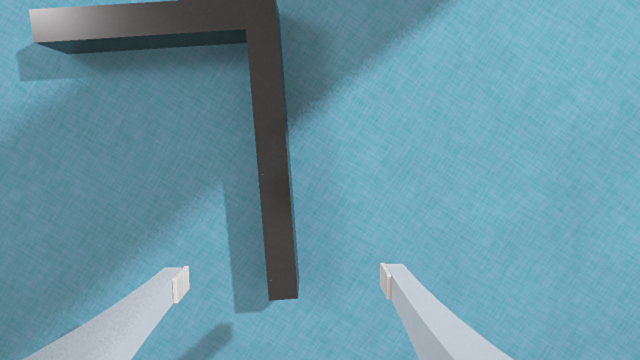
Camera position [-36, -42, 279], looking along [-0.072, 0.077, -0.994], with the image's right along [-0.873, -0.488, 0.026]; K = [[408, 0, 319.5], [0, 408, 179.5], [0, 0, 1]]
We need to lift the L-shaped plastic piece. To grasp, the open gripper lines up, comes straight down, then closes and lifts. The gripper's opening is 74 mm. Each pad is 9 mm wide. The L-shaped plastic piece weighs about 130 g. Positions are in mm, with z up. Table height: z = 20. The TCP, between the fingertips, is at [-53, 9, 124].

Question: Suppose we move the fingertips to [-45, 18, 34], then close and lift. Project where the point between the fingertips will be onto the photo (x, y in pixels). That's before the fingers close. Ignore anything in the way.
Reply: [275, 231]

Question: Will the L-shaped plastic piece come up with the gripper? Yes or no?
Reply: Yes
